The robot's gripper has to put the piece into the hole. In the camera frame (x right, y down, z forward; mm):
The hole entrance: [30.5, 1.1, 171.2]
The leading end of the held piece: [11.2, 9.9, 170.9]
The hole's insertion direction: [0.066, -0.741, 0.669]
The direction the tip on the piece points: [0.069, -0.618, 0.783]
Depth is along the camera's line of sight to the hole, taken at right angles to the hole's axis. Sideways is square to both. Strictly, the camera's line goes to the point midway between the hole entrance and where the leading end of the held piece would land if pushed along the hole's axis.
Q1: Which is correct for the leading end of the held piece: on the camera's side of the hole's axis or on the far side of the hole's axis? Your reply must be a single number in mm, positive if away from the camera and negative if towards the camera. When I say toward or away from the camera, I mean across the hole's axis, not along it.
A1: 4
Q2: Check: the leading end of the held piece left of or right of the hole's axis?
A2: Left
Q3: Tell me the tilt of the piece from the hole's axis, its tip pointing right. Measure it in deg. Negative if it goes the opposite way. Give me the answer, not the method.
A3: -0.7
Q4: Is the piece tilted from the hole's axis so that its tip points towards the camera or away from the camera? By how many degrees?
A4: Away, 9.6 degrees
